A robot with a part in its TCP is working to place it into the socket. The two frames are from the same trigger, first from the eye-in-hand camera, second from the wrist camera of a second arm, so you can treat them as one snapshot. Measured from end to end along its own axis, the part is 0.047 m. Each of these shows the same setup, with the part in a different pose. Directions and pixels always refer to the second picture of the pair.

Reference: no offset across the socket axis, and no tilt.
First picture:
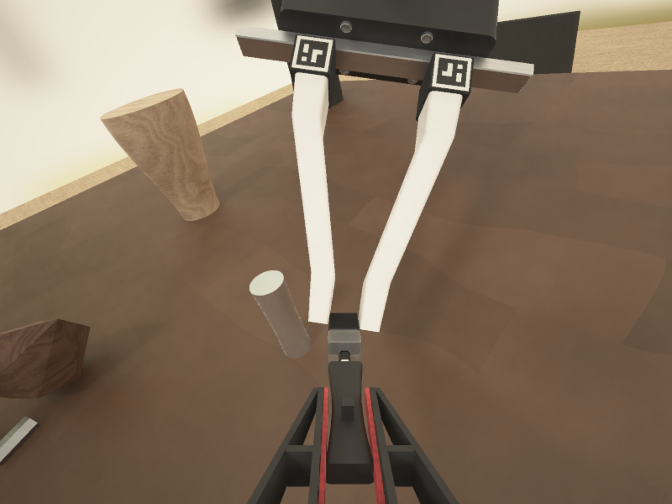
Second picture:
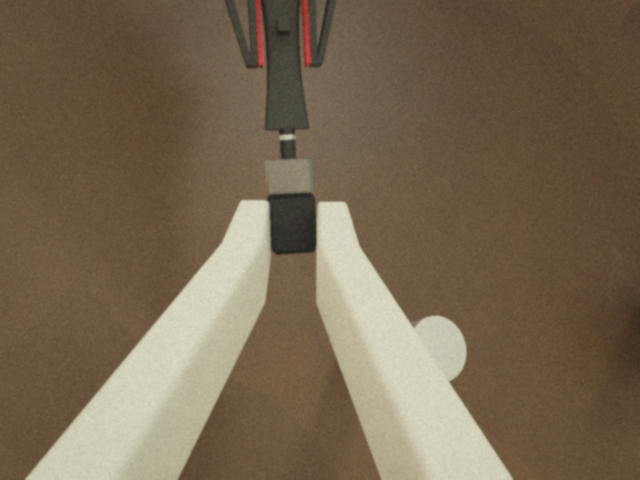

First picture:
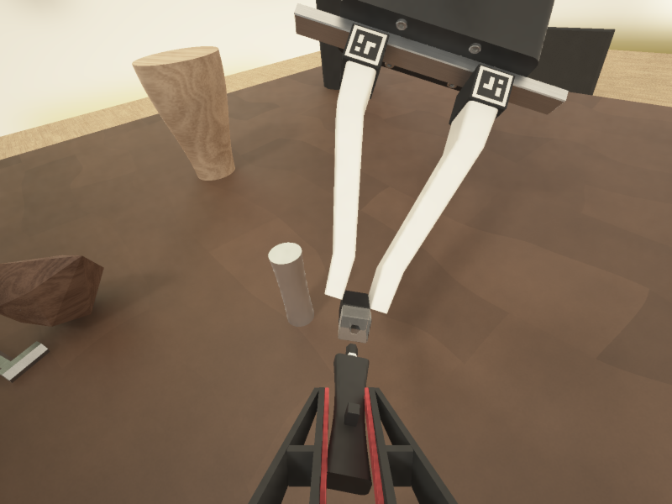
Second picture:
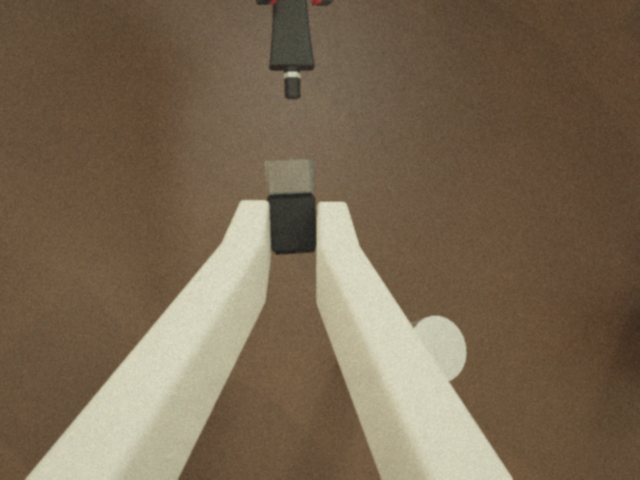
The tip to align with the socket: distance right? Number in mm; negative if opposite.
-1.9
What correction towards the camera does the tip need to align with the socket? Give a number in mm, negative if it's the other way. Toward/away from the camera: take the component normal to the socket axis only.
-1.8
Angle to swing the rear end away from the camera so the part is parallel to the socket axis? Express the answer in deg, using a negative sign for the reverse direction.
-5.9
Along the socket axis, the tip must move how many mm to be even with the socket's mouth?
15.1 mm

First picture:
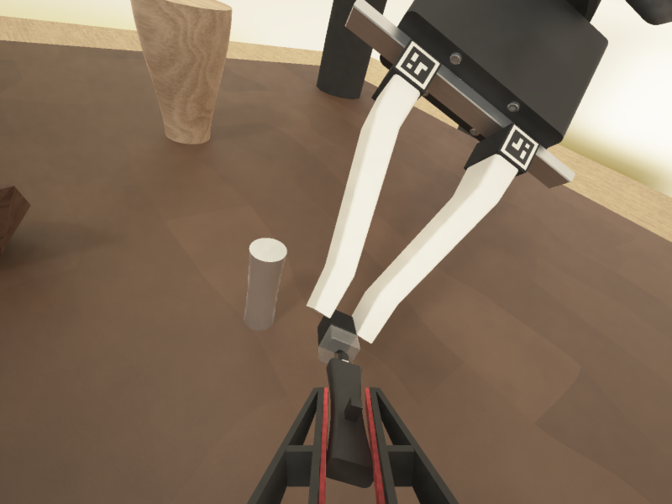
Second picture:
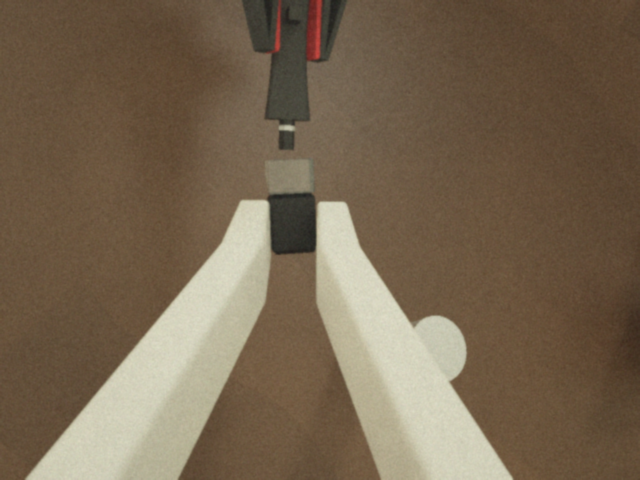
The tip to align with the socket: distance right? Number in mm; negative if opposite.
+0.4
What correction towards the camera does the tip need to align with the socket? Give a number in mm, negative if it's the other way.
-1.4
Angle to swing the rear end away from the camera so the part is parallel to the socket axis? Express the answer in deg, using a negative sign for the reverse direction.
+0.9
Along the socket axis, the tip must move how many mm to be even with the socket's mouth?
2.4 mm
